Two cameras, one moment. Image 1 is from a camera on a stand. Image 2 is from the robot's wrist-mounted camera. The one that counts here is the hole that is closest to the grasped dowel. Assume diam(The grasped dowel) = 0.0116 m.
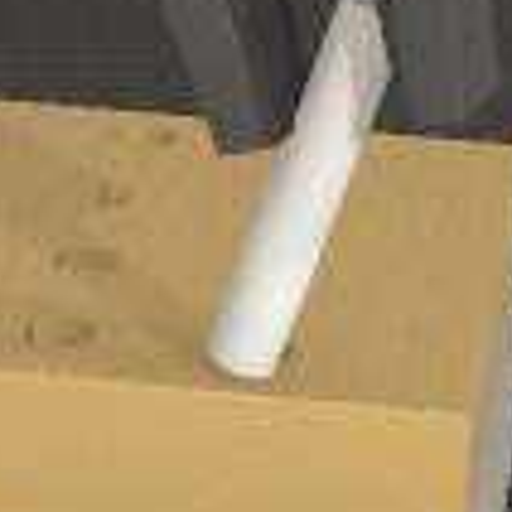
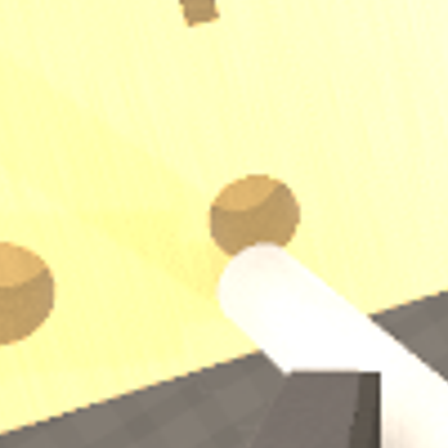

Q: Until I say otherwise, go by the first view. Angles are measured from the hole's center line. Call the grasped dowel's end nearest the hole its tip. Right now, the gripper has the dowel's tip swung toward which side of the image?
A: Left
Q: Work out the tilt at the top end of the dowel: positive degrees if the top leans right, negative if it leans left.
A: +16.2°
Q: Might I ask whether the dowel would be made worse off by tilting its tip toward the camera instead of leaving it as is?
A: No
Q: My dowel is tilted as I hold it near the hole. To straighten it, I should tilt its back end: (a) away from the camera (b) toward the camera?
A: a
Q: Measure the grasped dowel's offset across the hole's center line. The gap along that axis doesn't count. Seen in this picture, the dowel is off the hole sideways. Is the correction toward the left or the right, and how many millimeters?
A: Toward the right, 2.9 mm
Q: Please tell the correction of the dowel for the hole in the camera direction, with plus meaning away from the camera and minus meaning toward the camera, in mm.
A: +8.5 mm
